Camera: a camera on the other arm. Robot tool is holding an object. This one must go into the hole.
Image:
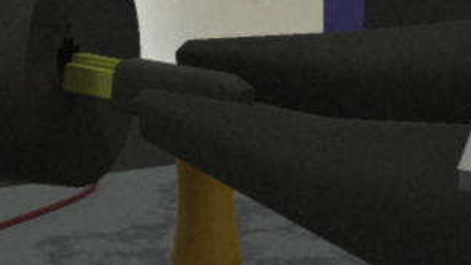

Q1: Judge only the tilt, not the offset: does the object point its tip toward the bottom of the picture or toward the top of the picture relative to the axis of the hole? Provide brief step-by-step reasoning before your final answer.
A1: Tip at [75, 74]
30 mm back along its center line: [178, 93]
If it were straight, that would be at [182, 79]
The difference has a component of 14.8 px toward the bottom of the picture
At about 4.01 px/mm, that's 14.8 / 4.01 = 3.7 mm
Its back end leans asin(3.7 / 30) = 7° that way, so its tip points toward the top of the picture
Answer: Up

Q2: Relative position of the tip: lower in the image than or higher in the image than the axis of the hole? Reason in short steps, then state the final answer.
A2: Tip at [75, 74], hole at [68, 59]
Gap along the axis ≈ 1.5 mm
Pushed straight in, it lands at [70, 74]
Its miss has a component of 14.4 px toward the bottom of the picture
Scale that way ≈ 3.82 px/mm
Offset = 14.4 / 3.82 = 3.8 mm
Answer: Lower

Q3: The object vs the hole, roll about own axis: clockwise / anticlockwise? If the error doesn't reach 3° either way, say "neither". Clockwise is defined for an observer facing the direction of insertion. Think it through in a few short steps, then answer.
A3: Across its tip, its midline runs from [74, 90] to [77, 57]
Matched to the hole, that would run from [74, 90] to [77, 57]
So it's rolled about 0°
Answer: neither

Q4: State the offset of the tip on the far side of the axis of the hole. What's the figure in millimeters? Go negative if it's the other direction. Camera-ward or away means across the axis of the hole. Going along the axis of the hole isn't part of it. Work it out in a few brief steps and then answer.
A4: Tip at [75, 74], hole at [68, 59]
Gap along the axis ≈ 1.5 mm
Pushed straight in, it lands at [70, 74]
Its miss has a component of 2.9 px further from the camera
Scale that way ≈ 1.84 px/mm
Offset = 2.9 / 1.84 = 1.6 mm
Answer: 1.6

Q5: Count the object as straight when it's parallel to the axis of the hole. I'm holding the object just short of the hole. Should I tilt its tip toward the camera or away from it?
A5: Toward the camera.

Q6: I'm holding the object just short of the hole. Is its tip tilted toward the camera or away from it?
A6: Away from the camera.

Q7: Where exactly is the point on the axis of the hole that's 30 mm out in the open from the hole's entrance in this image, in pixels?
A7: [174, 63]

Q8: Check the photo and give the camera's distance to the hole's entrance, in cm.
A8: 25.2 cm

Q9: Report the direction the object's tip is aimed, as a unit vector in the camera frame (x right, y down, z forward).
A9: [-0.89, -0.15, 0.42]

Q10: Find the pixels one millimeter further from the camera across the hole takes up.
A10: 1.8

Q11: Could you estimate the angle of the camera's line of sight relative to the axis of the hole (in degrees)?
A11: 61
